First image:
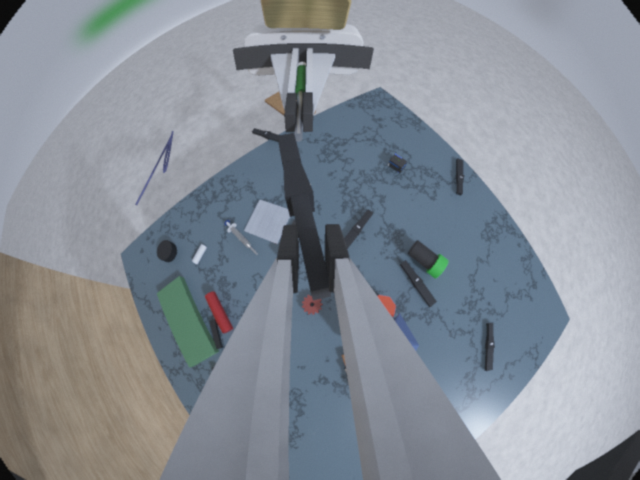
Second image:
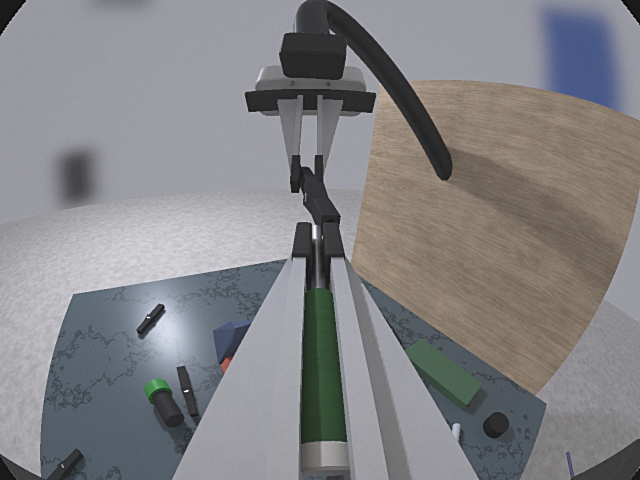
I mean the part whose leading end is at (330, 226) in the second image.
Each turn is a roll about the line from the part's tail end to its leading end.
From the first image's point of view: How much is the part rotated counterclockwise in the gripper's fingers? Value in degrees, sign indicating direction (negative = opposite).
3.9
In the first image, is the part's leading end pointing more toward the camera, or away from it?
Away
